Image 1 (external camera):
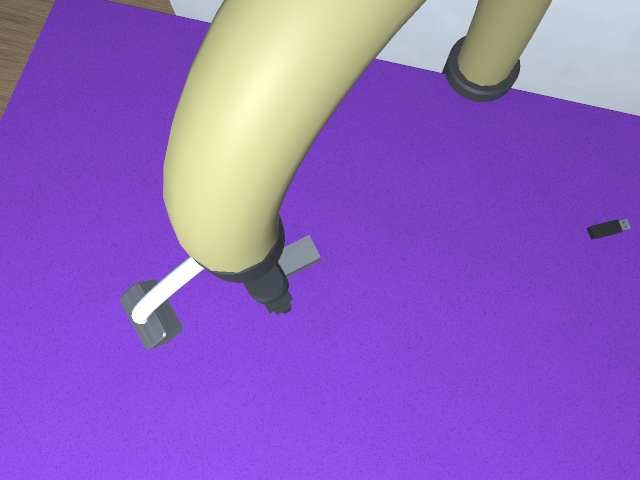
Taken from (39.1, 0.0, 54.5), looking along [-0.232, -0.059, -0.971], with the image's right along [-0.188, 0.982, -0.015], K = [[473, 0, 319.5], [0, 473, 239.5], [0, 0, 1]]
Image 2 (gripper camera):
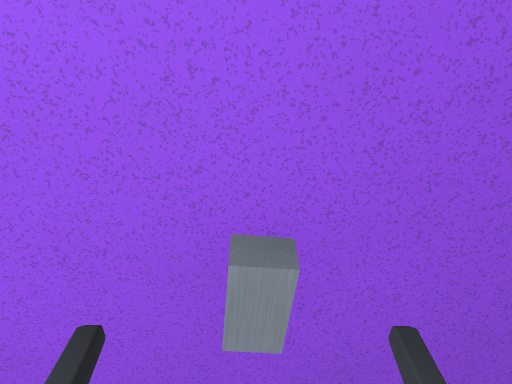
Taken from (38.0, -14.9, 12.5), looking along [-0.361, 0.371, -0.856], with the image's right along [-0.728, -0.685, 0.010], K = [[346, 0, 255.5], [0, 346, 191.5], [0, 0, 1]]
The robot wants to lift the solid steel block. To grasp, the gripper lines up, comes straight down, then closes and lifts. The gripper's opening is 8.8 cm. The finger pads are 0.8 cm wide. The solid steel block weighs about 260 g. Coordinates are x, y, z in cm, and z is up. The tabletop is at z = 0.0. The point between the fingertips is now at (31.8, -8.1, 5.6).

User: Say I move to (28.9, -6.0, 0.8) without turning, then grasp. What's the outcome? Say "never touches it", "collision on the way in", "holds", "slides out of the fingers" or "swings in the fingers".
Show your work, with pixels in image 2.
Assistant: Open fingertips: (171, 292) and (355, 293)
Their height above the table: 0.8 cm
Way in: clear.
The fingers overlap it by 1.3 cm from their tips.
Width at the pads: 2.9 cm
Once gripped, the pads press on it head-on.
Weight: about 260 g
Center of mass: (257, 296), 0.0 cm horizontally from the middle of where it's gripped
The pads can hold that.
Answer: holds

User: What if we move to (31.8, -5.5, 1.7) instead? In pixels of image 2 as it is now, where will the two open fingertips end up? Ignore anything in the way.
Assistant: (105, 281) and (310, 282)
